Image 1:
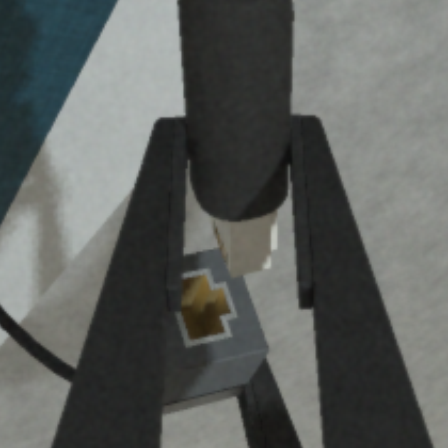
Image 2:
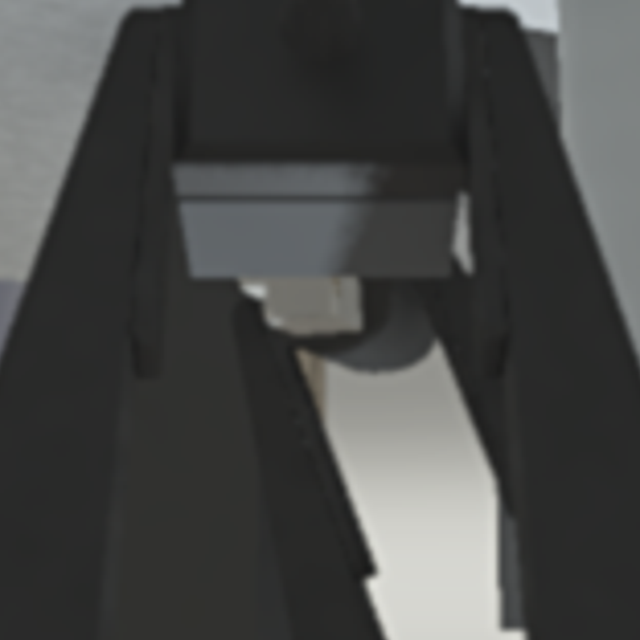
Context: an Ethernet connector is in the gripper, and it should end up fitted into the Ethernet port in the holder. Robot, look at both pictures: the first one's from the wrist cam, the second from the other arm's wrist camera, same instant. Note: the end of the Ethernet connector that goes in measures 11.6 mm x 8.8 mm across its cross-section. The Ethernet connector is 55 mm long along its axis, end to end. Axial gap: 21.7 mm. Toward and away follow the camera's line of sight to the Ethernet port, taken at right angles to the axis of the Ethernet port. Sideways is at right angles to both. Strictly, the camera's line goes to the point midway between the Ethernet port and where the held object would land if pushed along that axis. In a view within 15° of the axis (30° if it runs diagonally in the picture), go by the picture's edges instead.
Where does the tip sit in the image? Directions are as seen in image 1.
(240, 247)
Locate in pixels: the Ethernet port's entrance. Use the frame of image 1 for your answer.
(197, 306)
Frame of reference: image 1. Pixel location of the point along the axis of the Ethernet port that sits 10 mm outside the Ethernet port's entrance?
(210, 281)
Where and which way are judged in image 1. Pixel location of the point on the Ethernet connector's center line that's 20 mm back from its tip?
(238, 162)
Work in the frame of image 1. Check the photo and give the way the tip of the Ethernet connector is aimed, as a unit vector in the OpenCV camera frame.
[0.00, 0.73, 0.68]
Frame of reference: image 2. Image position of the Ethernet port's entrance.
(321, 159)
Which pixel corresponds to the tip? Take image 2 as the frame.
(296, 256)
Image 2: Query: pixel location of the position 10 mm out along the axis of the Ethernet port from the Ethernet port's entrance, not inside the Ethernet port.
(321, 206)
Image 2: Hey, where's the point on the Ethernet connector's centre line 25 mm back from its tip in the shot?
(343, 285)
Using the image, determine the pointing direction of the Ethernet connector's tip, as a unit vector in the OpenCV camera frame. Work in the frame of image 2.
[-0.18, -0.25, -0.95]
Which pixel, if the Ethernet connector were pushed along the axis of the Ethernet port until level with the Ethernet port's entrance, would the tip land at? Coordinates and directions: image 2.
(292, 161)
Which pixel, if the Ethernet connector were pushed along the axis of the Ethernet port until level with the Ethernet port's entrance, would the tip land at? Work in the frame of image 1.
(210, 304)
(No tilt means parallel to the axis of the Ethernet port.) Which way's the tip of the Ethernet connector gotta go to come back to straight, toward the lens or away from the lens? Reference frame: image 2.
Away
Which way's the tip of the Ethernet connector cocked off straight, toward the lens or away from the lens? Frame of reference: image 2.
Toward
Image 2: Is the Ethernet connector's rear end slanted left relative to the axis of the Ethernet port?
No
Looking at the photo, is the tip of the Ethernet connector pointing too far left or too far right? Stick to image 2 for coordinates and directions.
It's pointing too far left.
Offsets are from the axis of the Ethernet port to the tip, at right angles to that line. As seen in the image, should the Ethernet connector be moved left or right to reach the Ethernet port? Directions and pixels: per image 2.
Right
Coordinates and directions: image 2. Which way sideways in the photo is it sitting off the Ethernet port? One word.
left
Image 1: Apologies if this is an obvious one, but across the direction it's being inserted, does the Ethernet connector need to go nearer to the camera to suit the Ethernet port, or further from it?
nearer
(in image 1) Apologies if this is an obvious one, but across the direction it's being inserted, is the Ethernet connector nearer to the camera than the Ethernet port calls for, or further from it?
further
